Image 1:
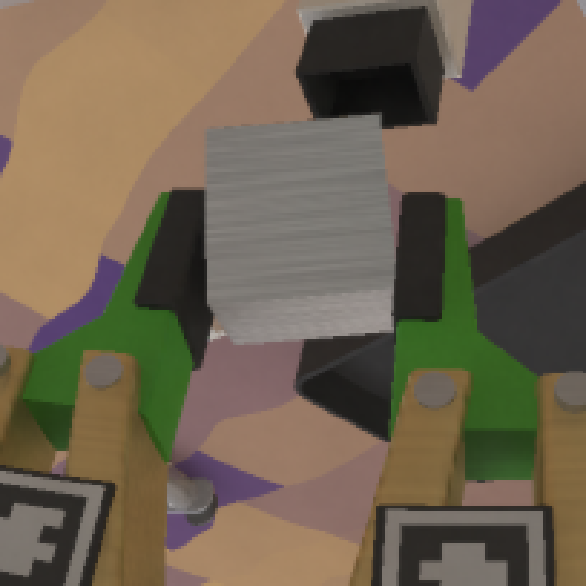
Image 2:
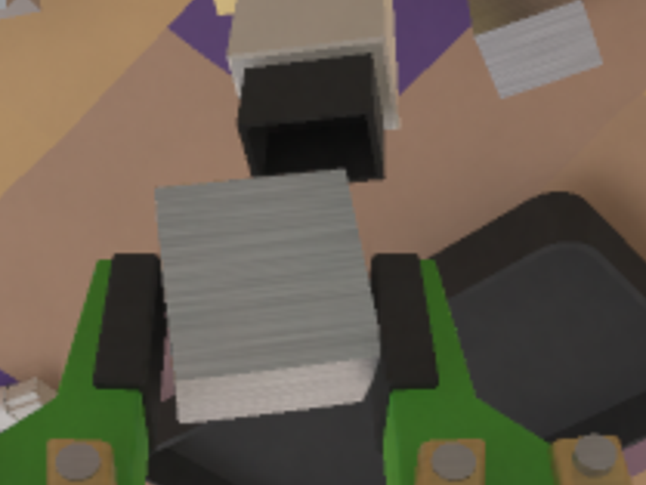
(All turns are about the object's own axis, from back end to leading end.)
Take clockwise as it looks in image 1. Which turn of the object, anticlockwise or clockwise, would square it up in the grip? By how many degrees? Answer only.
3.3 deg anticlockwise
